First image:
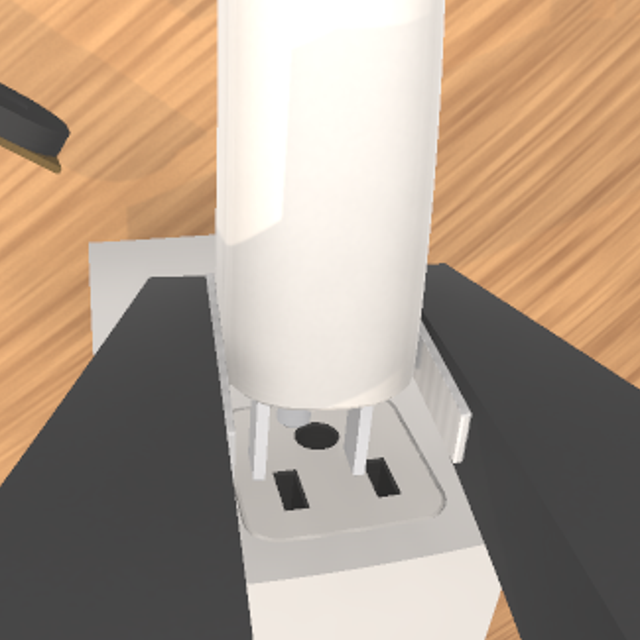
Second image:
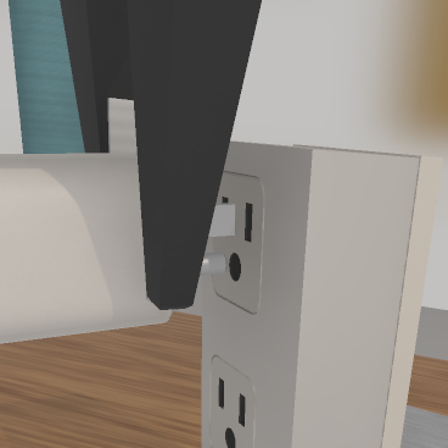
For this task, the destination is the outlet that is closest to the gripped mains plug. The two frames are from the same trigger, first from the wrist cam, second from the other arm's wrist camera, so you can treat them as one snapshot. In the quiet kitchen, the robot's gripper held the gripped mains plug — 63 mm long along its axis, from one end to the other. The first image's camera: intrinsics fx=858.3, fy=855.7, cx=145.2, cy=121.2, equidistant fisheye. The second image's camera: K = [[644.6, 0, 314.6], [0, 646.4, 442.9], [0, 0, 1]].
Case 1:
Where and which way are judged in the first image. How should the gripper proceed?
Swing the gripped mains plug's tail end 4.2° toward the camera, pivoting on its tip. Roll it 5.0° counterclockwise, as seen from its tail end. Shift the gripped mains plug 3.9 mm right and 3.2 mm away from the camera. Then push it straight in.
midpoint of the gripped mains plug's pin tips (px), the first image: (299, 444)
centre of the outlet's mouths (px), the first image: (326, 460)
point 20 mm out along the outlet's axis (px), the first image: (337, 341)
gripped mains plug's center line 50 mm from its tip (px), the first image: (321, 72)
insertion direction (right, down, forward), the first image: [0.03, 0.96, 0.29]
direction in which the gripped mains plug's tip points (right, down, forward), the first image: [0.01, 0.97, 0.22]
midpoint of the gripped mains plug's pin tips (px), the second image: (223, 236)
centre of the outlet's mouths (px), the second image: (235, 241)
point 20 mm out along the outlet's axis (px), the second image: (153, 241)
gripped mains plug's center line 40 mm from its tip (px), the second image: (35, 249)
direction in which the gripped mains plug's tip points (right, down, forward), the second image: [0.87, -0.21, 0.46]
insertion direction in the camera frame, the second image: [0.85, -0.16, 0.51]
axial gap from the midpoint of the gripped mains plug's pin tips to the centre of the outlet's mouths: 5.2 mm
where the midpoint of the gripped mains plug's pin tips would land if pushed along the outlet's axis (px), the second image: (244, 236)
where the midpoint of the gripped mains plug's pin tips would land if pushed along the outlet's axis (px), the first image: (297, 473)

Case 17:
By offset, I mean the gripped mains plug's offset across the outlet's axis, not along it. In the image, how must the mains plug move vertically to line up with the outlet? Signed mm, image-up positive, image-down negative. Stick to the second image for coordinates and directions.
-1.2 mm
